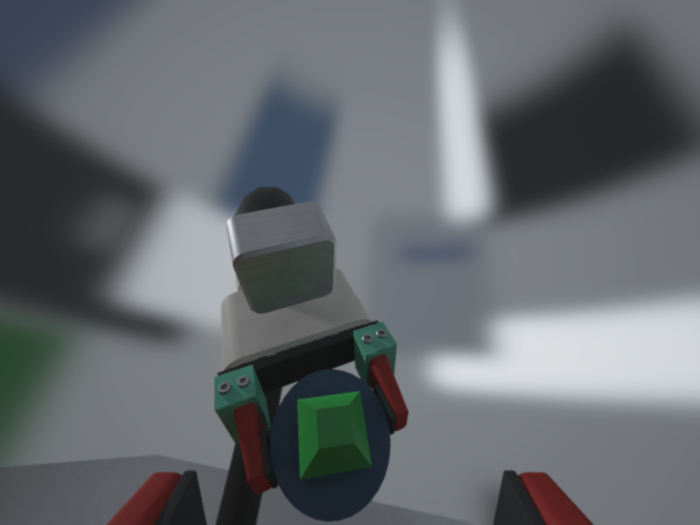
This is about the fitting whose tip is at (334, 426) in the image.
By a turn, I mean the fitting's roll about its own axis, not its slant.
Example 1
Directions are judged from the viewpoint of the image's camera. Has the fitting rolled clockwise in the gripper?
Yes
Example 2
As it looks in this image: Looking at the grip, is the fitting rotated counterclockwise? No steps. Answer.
No
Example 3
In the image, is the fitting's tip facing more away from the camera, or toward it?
Toward
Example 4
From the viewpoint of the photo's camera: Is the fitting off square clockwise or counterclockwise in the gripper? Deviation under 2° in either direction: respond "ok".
Clockwise
